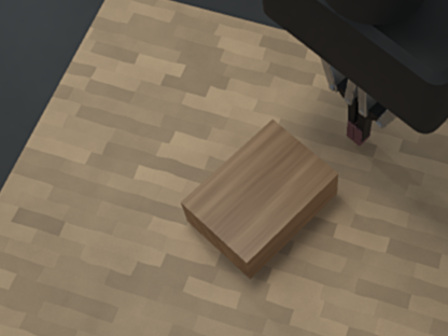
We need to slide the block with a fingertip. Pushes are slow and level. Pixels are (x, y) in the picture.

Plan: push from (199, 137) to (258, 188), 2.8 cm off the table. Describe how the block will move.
It slides along with almost no turn.
